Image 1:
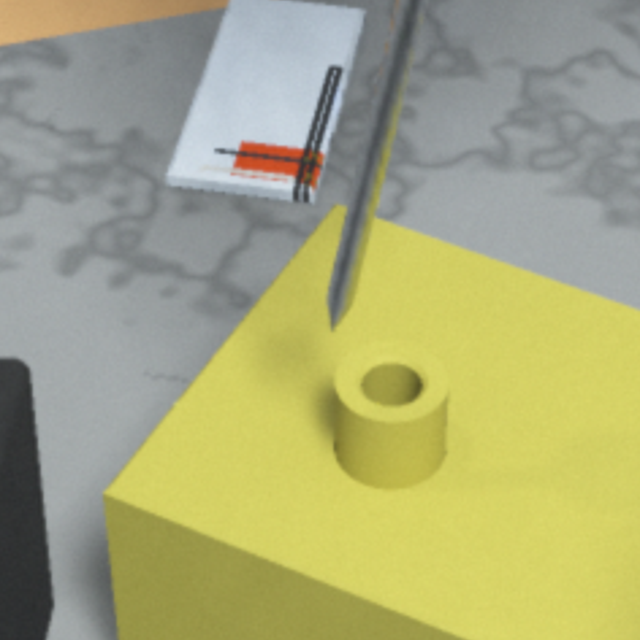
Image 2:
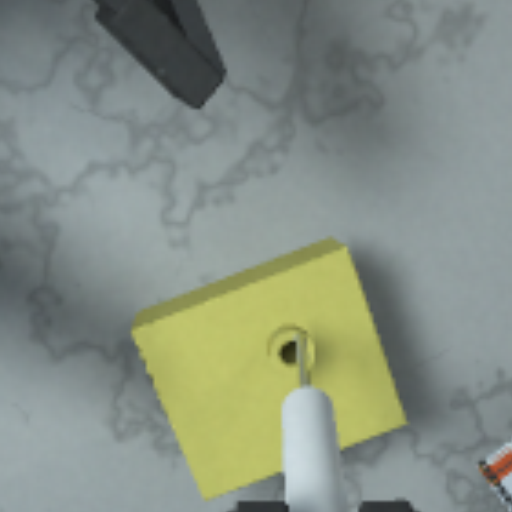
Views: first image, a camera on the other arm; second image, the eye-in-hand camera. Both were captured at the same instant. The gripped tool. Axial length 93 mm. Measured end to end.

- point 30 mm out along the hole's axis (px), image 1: (401, 73)
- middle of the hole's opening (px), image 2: (292, 353)
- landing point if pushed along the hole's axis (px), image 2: (295, 324)
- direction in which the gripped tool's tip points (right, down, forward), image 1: [-0.22, 0.73, 0.65]
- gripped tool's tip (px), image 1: (332, 330)
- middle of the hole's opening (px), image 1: (392, 380)
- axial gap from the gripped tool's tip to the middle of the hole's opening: 8.9 mm
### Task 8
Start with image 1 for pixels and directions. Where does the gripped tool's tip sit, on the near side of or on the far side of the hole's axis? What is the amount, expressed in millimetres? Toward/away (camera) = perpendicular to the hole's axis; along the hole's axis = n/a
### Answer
near side, 3.6 mm
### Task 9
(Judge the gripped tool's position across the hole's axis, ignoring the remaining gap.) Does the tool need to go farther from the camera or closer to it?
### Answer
Farther from the camera, by 3.6 mm.
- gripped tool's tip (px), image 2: (300, 331)
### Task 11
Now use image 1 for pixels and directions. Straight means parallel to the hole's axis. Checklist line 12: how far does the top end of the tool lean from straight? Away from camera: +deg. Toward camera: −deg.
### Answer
4°
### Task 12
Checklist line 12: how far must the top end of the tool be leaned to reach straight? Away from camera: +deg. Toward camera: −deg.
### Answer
-4°
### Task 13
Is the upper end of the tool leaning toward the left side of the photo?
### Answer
No
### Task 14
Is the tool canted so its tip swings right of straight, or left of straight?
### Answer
Left
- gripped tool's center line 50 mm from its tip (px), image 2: (311, 450)
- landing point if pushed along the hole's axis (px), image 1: (332, 413)
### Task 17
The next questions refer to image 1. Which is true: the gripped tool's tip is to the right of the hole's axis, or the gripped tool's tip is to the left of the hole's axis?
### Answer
left
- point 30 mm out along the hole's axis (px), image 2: (310, 387)
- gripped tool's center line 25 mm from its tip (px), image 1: (400, 50)
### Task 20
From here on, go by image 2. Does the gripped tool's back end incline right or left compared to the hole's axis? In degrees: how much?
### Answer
left, 4 degrees
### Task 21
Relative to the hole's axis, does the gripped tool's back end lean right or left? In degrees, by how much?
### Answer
left, 4 degrees
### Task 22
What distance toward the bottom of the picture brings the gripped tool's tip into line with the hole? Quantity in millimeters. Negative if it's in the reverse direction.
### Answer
5.8
